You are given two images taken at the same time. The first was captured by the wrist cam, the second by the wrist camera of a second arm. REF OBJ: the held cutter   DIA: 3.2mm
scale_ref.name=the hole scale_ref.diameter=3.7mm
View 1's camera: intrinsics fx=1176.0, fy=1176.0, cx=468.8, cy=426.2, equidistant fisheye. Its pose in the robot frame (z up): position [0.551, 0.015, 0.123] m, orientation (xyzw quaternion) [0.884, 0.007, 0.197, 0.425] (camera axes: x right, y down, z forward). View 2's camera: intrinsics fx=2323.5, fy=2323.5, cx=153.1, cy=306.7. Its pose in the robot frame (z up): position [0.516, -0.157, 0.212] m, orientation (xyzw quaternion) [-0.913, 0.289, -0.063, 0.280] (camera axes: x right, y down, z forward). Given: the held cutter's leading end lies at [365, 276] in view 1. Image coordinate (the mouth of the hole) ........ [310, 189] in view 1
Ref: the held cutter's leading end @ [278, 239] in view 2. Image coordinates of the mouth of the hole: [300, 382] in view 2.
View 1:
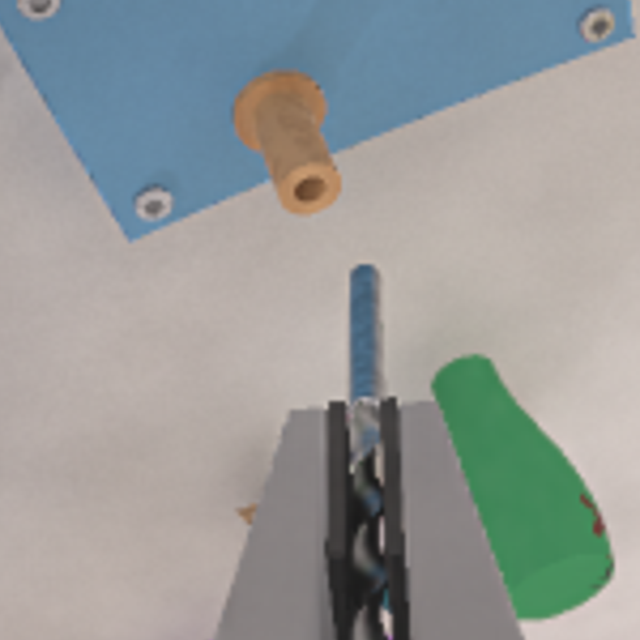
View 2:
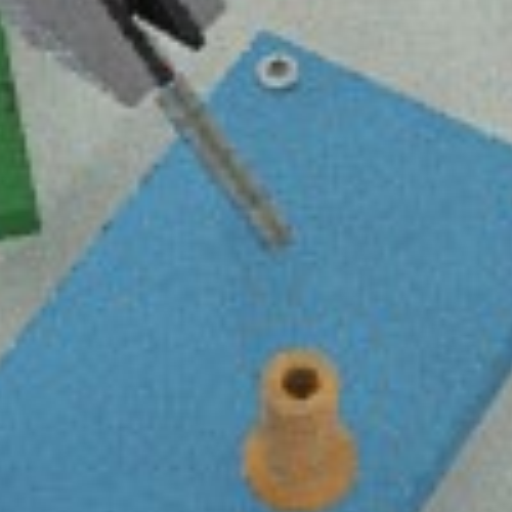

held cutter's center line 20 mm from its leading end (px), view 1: [366, 388]
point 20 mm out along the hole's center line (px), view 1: [361, 314]
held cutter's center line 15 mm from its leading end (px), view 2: [206, 140]
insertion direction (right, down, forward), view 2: [0.05, 0.55, 0.84]
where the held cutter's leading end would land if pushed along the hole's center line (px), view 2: [278, 352]
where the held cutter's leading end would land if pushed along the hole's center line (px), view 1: [316, 161]
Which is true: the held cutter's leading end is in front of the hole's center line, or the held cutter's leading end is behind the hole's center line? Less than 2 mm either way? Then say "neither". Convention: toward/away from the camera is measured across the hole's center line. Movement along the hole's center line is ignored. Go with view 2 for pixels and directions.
behind
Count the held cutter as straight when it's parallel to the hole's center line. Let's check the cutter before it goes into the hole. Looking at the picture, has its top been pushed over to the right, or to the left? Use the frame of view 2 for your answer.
Left
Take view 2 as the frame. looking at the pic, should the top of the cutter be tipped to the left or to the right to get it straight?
right
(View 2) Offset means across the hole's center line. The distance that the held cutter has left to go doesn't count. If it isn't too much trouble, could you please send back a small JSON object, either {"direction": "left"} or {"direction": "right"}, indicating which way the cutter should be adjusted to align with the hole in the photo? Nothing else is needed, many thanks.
{"direction": "right"}
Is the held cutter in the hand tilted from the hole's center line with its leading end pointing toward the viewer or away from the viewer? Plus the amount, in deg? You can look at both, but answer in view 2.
2° toward
